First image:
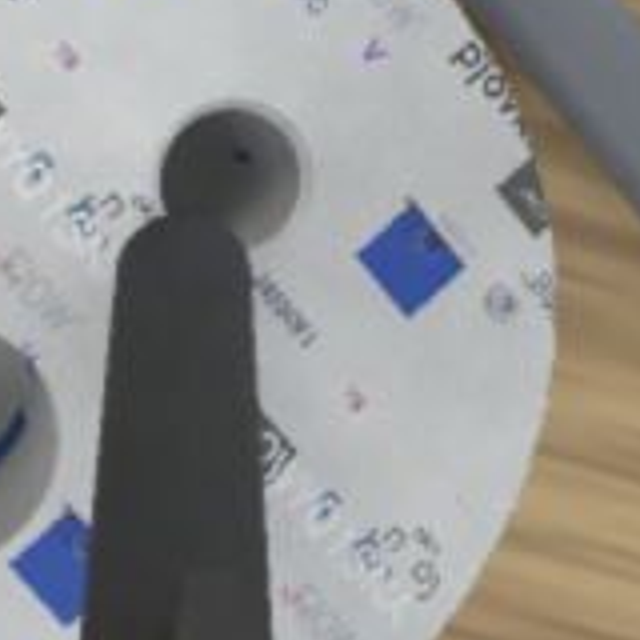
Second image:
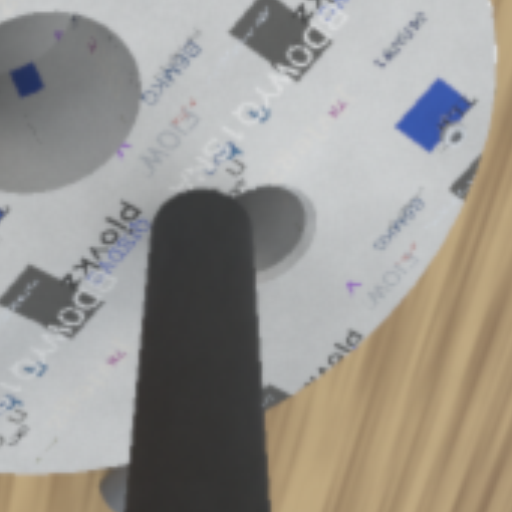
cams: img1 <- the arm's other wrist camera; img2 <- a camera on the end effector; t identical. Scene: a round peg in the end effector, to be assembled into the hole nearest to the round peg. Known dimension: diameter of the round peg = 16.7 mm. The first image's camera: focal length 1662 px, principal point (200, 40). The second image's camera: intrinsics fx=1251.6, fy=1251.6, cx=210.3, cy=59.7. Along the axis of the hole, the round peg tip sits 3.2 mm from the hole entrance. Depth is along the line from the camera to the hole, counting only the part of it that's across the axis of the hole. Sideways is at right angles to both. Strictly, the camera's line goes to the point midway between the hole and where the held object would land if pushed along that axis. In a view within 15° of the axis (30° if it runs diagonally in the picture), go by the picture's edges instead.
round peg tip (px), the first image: (183, 274)
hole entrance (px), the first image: (233, 182)
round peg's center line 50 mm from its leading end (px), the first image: (178, 534)
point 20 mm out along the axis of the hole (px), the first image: (272, 205)
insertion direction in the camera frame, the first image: [-0.20, -0.05, 0.98]
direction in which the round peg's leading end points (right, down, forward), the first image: [0.00, -0.36, 0.93]
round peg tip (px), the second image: (201, 234)
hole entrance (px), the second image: (259, 235)
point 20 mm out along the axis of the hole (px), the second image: (307, 310)
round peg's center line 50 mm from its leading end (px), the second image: (198, 429)
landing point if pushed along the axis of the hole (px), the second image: (195, 223)
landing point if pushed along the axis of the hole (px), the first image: (178, 270)
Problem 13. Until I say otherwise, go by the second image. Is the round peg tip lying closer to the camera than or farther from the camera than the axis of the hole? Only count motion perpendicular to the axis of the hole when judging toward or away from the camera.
closer
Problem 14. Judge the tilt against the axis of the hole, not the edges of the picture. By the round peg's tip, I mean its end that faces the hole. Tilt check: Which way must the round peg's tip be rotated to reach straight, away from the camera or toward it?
The tip must be rotated 17° toward the camera.
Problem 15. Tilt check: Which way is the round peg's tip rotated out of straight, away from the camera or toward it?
The tip is rotated 17° away from the camera.
